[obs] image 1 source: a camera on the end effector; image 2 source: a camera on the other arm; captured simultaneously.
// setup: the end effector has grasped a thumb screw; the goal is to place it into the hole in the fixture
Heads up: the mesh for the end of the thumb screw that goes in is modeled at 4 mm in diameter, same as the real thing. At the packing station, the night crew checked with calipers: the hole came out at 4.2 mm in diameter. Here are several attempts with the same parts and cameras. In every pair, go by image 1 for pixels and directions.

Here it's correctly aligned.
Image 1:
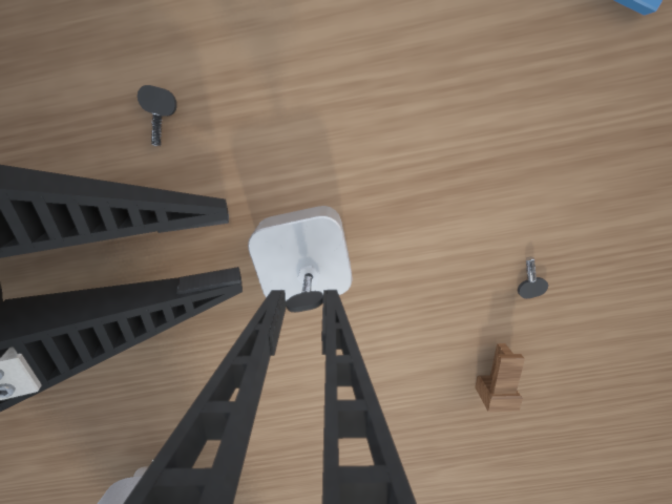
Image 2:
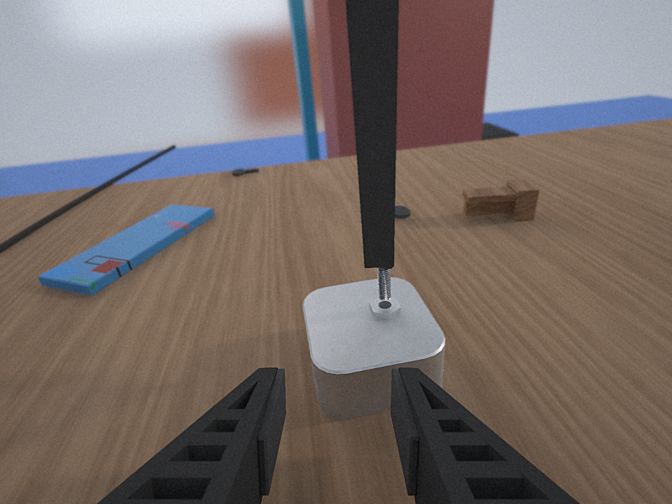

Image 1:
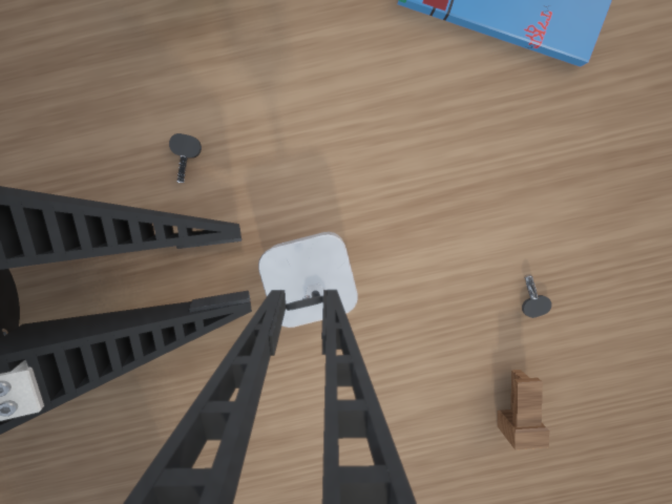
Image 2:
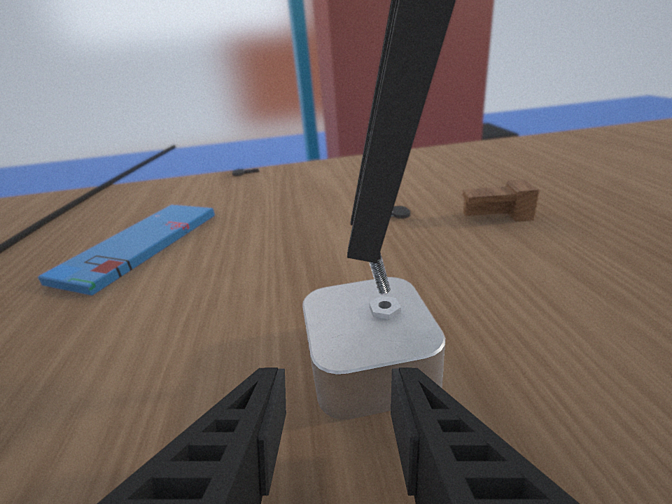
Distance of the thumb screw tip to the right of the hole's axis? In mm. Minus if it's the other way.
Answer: -3.2
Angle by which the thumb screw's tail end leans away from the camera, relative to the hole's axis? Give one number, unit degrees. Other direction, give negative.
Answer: -12.1
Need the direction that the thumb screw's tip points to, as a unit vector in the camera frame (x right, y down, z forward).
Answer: [-0.04, 0.07, 1.00]
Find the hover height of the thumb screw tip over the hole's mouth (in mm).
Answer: 7.5 mm

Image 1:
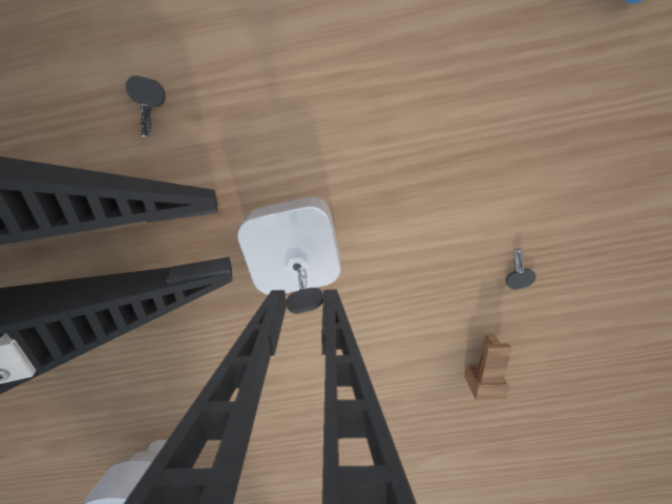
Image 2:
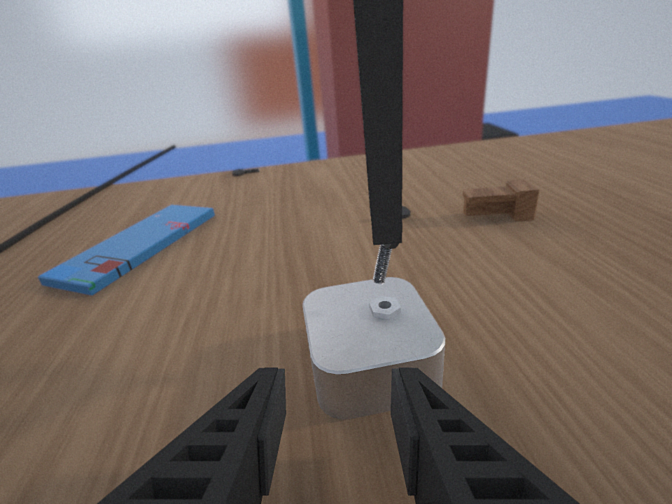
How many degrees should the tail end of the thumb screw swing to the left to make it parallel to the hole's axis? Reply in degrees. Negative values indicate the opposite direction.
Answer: +11.2
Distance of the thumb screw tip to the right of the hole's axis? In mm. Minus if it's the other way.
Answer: +2.4
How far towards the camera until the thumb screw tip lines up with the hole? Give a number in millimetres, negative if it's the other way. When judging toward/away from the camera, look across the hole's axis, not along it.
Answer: -2.3
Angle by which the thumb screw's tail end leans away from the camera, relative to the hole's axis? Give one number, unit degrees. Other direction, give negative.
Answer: +11.3
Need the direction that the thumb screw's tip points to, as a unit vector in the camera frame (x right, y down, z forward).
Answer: [-0.15, -0.60, 0.79]
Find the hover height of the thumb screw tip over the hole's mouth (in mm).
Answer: 7.0 mm

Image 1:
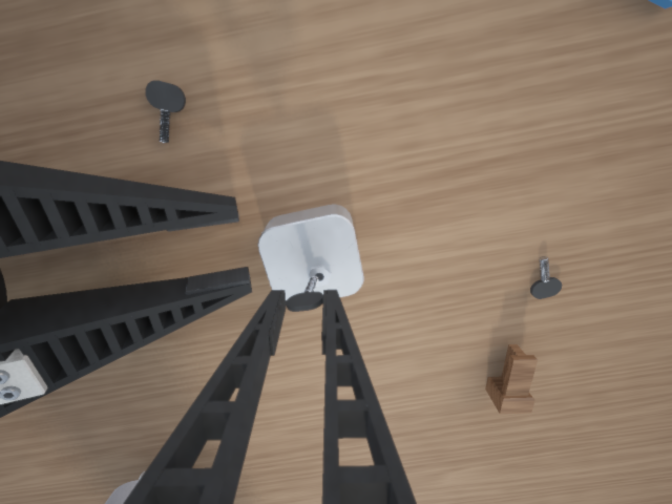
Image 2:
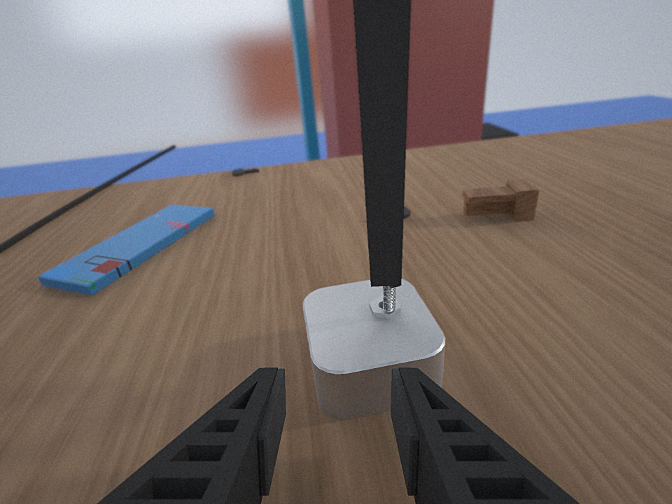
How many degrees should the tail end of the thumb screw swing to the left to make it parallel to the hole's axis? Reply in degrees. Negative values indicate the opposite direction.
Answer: -8.7
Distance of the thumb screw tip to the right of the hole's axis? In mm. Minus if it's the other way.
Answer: -2.2
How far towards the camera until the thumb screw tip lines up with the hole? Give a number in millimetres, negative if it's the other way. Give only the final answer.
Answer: +1.4
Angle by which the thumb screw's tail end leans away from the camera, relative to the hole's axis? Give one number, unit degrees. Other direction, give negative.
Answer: +1.6
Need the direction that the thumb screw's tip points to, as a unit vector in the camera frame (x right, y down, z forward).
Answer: [0.14, -0.39, 0.91]
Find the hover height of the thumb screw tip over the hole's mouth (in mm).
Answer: 0.4 mm

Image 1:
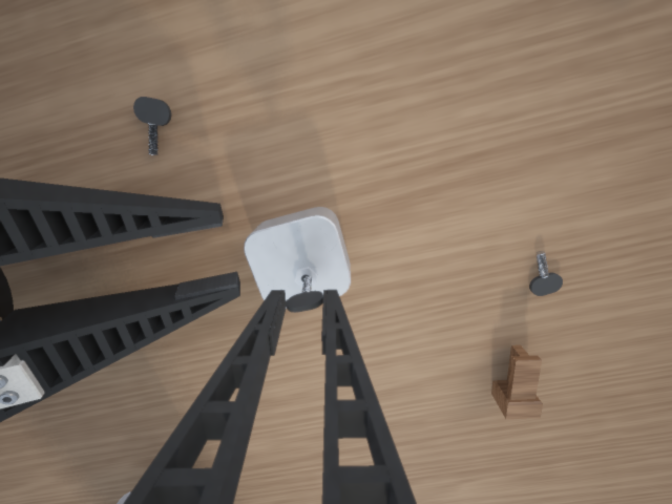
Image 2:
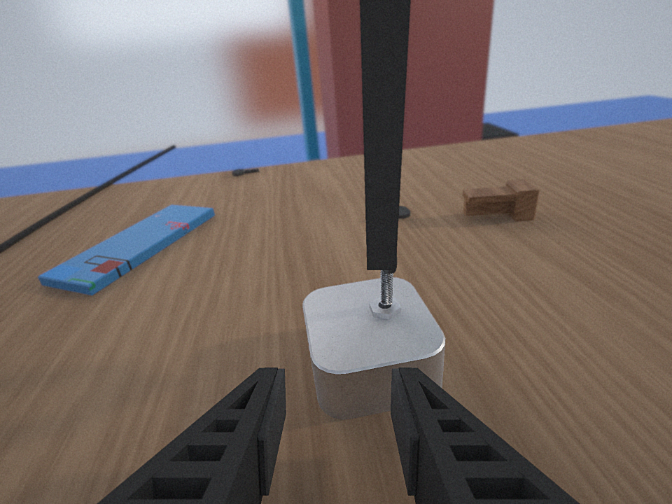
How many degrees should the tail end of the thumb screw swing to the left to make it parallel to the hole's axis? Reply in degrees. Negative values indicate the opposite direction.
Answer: +2.9
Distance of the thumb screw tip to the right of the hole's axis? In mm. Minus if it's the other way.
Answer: +1.2
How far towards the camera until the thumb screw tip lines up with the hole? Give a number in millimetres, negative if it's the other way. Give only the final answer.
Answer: +0.2
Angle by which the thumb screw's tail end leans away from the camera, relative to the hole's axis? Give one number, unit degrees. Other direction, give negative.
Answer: +1.4
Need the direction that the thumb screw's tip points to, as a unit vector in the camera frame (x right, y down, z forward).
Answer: [-0.02, -0.38, 0.92]
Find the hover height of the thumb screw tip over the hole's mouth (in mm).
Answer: 0.3 mm
